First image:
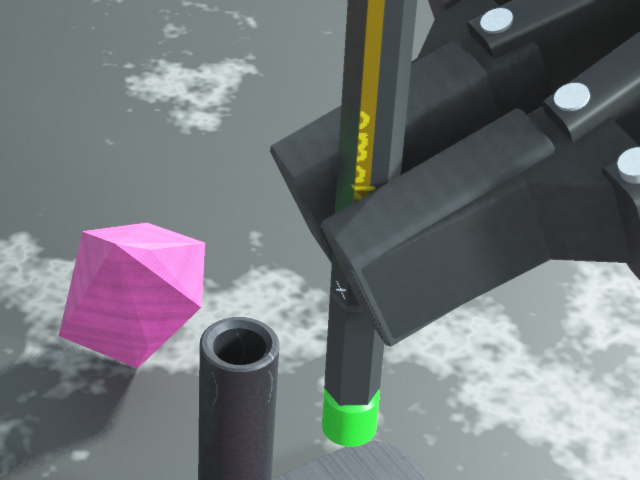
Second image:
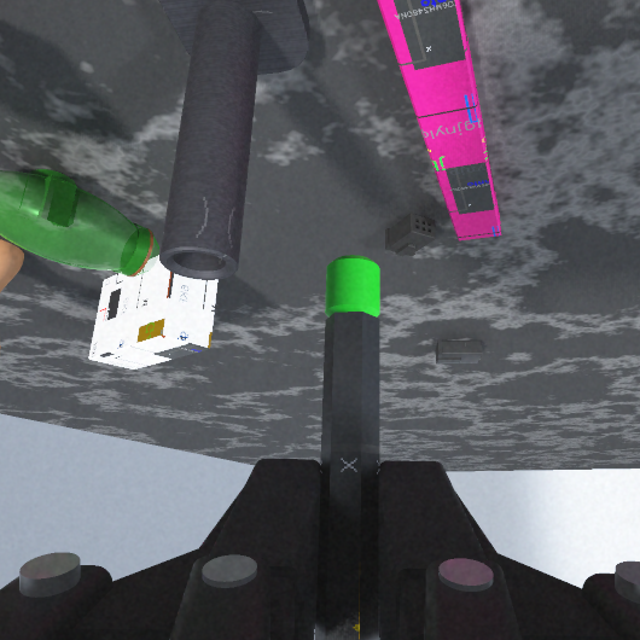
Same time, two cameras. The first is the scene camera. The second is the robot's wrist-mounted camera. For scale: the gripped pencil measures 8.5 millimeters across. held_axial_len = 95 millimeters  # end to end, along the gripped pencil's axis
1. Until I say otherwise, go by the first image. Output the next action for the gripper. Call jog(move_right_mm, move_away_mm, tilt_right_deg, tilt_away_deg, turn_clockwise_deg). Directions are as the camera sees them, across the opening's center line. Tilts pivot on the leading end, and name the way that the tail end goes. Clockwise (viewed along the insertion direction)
jog(-18.6, 20.9, 1, 1, 0)
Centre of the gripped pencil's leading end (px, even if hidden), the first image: [348, 430]
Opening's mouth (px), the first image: [239, 342]
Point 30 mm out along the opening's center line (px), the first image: [244, 201]
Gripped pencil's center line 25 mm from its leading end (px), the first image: [358, 312]
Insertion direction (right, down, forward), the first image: [-0.06, 0.77, 0.63]
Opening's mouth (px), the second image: [199, 265]
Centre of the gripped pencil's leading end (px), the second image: [353, 263]
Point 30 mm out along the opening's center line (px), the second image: [176, 442]
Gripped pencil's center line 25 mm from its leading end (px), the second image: [350, 421]
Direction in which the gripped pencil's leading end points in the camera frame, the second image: [0.01, -0.93, 0.36]
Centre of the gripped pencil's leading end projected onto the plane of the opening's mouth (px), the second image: [353, 249]
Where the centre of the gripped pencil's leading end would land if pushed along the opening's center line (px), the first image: [347, 441]
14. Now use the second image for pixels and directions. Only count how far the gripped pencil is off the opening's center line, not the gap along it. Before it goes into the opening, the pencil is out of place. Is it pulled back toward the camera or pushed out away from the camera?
Pulled back
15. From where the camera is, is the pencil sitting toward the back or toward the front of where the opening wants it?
front
